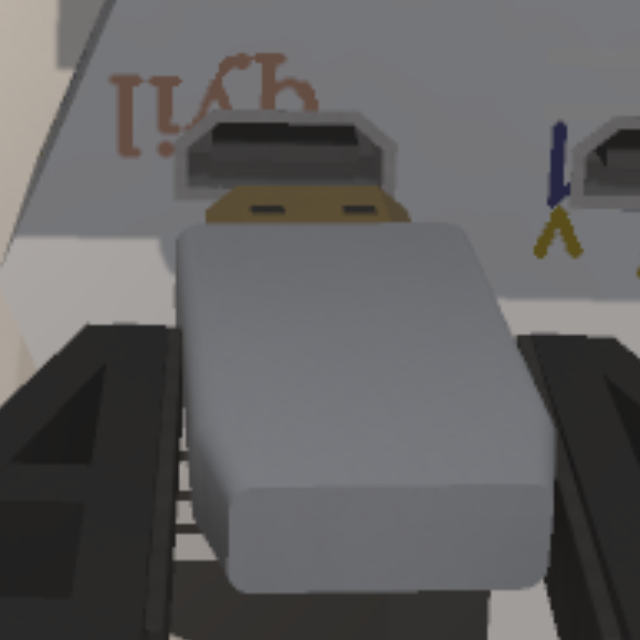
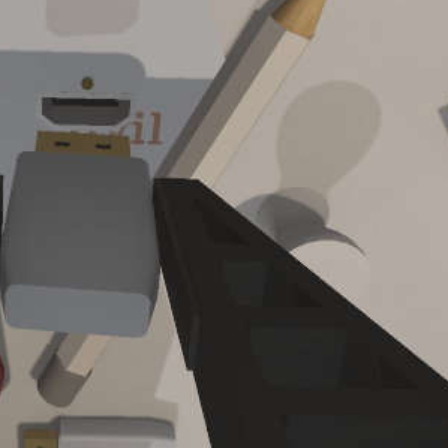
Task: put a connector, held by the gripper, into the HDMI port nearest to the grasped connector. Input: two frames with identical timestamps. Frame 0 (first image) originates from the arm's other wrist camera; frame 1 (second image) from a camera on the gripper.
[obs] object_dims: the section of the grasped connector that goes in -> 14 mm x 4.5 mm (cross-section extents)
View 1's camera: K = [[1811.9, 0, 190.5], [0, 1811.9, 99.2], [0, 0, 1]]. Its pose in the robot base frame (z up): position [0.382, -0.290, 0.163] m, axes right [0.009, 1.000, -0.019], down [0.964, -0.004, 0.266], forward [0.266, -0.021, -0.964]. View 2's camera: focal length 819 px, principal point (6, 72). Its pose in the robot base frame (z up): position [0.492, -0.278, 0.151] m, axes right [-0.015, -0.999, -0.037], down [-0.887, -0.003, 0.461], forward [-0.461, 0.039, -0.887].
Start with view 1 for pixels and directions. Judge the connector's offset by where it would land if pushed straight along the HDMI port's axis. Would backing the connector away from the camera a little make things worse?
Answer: Yes
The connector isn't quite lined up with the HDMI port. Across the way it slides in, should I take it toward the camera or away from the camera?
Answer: toward
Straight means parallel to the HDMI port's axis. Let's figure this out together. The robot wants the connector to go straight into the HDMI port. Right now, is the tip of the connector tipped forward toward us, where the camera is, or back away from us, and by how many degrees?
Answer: Forward toward us, 5 degrees.
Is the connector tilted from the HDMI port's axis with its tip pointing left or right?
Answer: Left
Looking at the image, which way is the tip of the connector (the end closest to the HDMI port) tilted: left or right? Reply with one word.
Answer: left
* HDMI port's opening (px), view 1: (285, 156)
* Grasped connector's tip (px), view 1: (305, 214)
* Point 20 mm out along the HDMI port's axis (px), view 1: (295, 248)
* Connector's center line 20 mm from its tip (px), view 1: (341, 351)
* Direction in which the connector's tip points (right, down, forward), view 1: [-0.05, -0.34, 0.94]
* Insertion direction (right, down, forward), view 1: [0.02, -0.27, 0.96]
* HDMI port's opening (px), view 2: (85, 111)
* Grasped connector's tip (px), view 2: (82, 145)
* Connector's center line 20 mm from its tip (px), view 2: (80, 215)
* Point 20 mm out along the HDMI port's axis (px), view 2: (92, 180)
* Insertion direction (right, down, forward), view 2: [0.04, -0.46, 0.89]
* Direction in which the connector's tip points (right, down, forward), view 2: [0.10, -0.38, 0.92]
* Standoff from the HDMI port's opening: 11.4 mm
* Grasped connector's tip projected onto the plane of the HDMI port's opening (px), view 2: (79, 108)
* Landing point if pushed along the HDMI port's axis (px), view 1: (299, 164)
